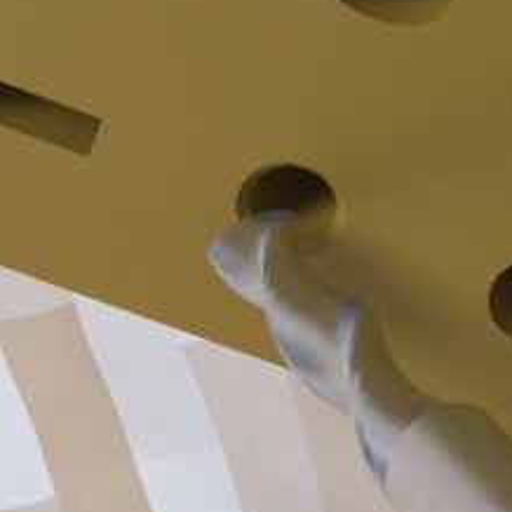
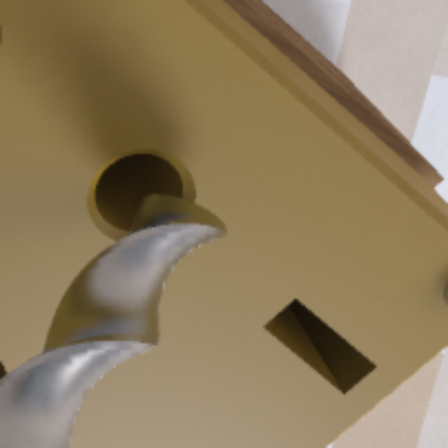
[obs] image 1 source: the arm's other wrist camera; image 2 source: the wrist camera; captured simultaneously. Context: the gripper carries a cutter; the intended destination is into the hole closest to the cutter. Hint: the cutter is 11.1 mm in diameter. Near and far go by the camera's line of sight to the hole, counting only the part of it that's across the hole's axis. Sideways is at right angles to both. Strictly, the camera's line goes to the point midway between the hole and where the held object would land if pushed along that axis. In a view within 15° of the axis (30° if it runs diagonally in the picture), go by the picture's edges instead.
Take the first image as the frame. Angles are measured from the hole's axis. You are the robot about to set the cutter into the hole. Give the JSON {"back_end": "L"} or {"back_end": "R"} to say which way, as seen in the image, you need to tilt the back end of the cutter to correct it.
{"back_end": "L"}
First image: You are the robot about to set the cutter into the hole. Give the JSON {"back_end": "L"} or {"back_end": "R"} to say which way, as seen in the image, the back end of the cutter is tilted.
{"back_end": "R"}
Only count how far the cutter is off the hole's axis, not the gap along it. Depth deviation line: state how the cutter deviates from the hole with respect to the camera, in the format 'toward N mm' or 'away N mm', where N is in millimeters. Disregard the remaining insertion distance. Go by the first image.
away 2.4 mm
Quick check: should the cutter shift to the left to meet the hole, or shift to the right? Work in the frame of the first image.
It should shift to the right.
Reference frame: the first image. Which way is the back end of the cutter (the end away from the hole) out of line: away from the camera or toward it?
Toward it
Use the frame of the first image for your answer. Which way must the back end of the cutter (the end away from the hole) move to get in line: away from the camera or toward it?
Away from the camera
